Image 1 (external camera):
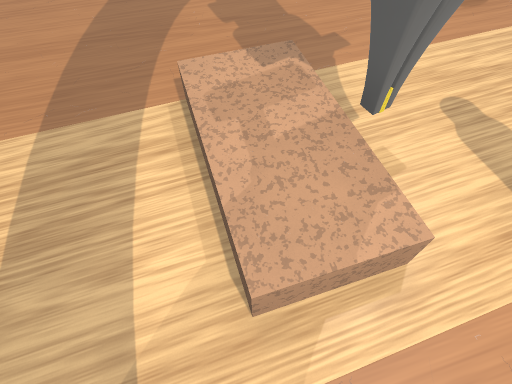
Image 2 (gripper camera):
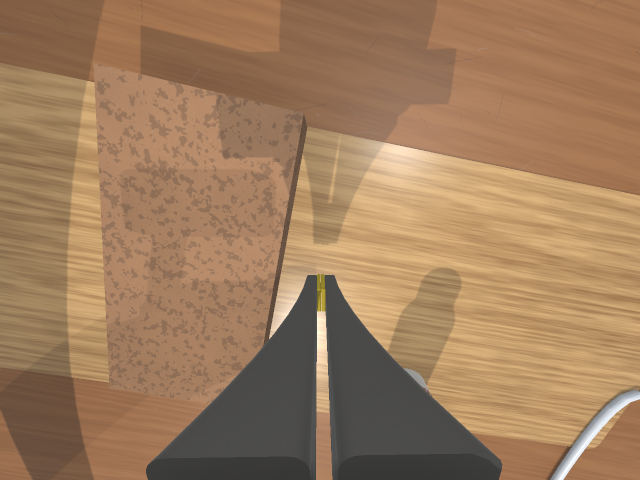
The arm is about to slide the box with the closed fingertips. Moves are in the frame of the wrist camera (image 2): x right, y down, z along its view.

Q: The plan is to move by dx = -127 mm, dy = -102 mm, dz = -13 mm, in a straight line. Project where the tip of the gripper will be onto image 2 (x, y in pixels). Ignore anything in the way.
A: (87, 102)

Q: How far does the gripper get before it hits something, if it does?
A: About 19 mm

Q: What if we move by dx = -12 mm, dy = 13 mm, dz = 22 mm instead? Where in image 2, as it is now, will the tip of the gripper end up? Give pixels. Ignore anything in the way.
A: (303, 296)

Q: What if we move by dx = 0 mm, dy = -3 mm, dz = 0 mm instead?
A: (320, 279)

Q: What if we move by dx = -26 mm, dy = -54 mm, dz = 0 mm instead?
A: (277, 194)
